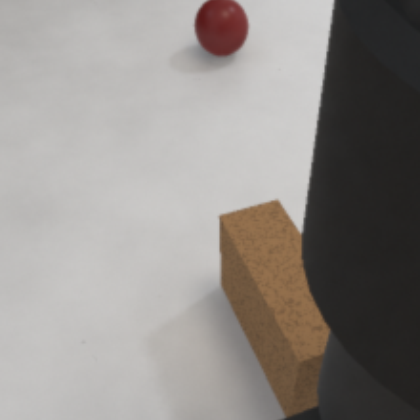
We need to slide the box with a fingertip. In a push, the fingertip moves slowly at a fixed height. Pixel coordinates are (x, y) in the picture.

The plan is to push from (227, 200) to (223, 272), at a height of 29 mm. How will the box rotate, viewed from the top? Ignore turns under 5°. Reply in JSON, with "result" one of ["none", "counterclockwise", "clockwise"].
{"result": "counterclockwise"}
